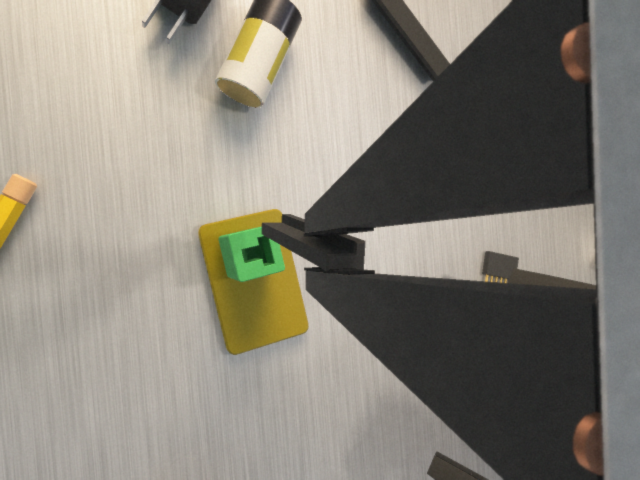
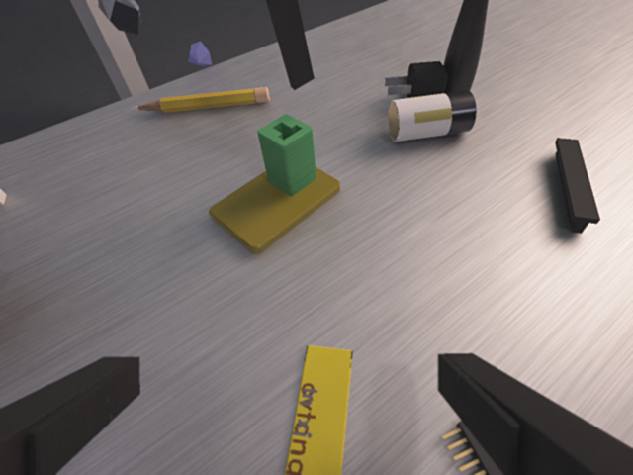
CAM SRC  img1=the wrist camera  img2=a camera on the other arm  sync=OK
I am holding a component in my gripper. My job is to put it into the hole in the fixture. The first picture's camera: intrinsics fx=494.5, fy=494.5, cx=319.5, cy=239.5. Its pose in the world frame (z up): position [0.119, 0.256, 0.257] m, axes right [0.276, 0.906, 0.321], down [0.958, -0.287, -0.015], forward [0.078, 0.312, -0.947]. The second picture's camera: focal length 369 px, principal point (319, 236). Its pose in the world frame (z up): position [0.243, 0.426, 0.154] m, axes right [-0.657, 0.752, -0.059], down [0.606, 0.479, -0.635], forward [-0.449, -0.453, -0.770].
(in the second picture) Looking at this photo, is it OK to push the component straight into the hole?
No. Tilt the component's rear end 8° right and 8° farther from the camera, pivoting on its leading end. Twist it 13° counterclockwise, as seen from its rear end. Shift the component 10.1 mm left and 2.3 mm closer to the camera. Then push it straight in.
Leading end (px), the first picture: (275, 228)
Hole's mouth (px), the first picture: (257, 253)
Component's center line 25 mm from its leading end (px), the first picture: (296, 238)
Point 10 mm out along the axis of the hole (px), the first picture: (262, 253)
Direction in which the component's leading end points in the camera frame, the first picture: [-0.37, -0.16, 0.91]
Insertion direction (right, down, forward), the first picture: [-0.32, 0.02, 0.95]
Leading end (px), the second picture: (298, 79)
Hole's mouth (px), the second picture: (284, 129)
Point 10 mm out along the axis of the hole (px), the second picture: (281, 112)
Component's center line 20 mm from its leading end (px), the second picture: (288, 40)
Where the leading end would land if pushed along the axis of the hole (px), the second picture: (303, 124)
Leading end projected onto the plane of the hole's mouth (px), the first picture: (262, 230)
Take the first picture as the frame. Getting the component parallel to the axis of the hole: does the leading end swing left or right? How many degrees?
4° right
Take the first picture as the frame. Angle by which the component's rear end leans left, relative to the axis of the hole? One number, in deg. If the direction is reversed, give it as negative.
-4
